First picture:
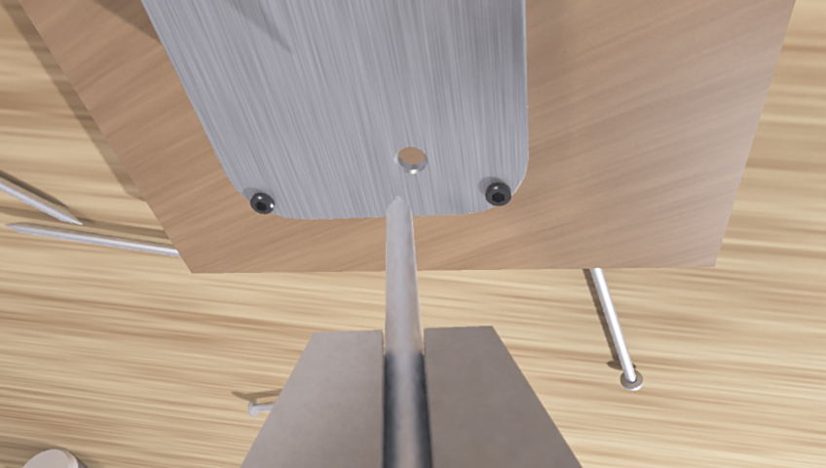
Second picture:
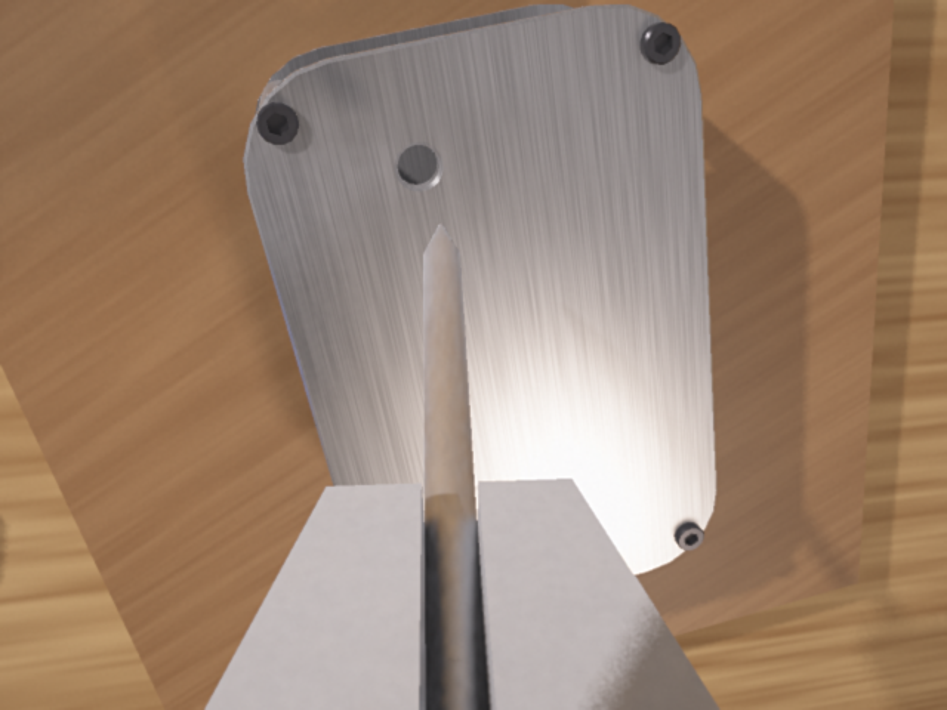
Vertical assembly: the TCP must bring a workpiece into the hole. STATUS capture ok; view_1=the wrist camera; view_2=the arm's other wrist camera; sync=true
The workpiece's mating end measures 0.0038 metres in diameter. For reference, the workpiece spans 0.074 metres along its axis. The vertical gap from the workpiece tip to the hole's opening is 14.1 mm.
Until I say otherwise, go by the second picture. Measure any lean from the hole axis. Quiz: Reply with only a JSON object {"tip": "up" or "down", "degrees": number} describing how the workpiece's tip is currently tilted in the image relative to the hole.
{"tip": "up", "degrees": 18}

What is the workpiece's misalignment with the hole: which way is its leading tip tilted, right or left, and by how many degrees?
Right, 8 degrees

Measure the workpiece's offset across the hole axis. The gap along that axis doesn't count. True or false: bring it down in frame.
False

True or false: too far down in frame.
True
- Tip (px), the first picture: (398, 197)
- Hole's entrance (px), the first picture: (410, 160)
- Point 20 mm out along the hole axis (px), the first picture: (394, 240)
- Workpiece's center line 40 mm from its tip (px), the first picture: (404, 368)
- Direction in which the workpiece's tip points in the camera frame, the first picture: [-0.03, -0.46, 0.89]
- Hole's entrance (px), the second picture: (419, 167)
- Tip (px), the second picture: (440, 226)
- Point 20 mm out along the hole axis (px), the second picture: (449, 204)
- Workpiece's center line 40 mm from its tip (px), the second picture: (451, 546)
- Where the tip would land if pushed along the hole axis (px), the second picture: (420, 197)
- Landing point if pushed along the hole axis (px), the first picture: (410, 143)
